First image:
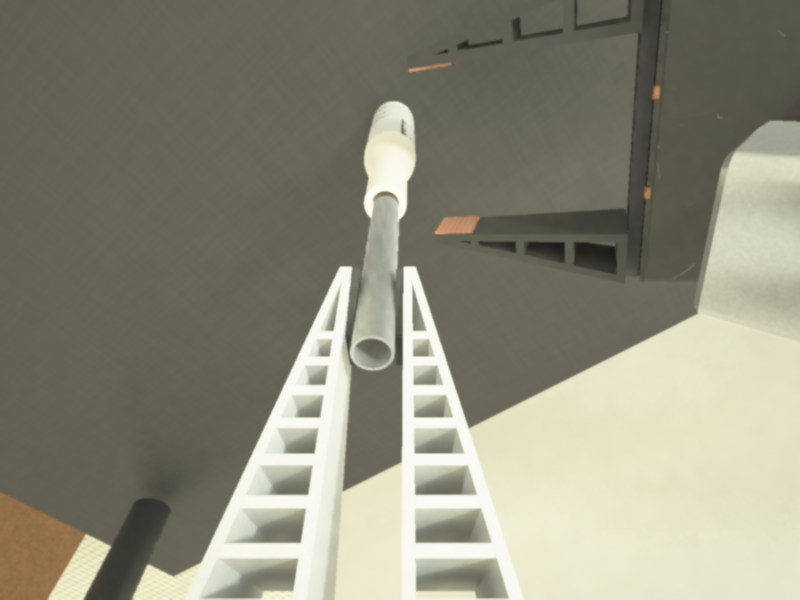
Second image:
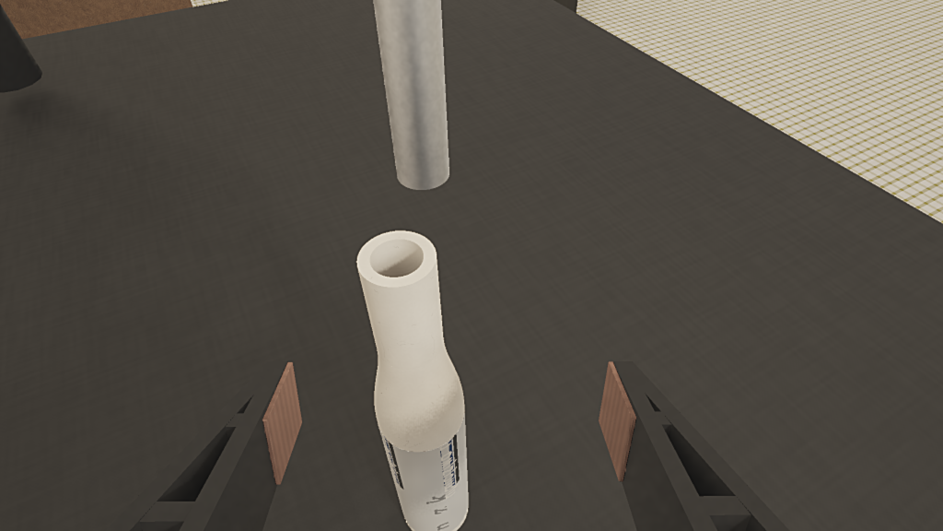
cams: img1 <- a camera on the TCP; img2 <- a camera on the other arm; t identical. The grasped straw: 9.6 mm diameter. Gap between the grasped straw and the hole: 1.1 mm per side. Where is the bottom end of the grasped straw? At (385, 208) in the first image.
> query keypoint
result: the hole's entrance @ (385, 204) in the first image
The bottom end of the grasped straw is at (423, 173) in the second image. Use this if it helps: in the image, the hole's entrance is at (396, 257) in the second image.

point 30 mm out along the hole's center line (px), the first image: (382, 235)
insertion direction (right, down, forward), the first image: [0.00, -0.55, 0.84]
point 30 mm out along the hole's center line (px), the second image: (378, 140)
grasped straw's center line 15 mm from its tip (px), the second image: (416, 99)
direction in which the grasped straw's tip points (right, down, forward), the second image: [0.01, 0.69, 0.72]
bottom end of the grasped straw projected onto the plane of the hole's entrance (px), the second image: (431, 265)
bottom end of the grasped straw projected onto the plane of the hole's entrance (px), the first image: (388, 185)
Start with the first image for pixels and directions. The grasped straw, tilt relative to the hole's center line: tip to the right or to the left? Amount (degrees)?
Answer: 0.0 deg
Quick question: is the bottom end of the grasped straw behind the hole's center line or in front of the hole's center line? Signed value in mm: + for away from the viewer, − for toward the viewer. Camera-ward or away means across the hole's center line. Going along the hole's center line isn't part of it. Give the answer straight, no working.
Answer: -8
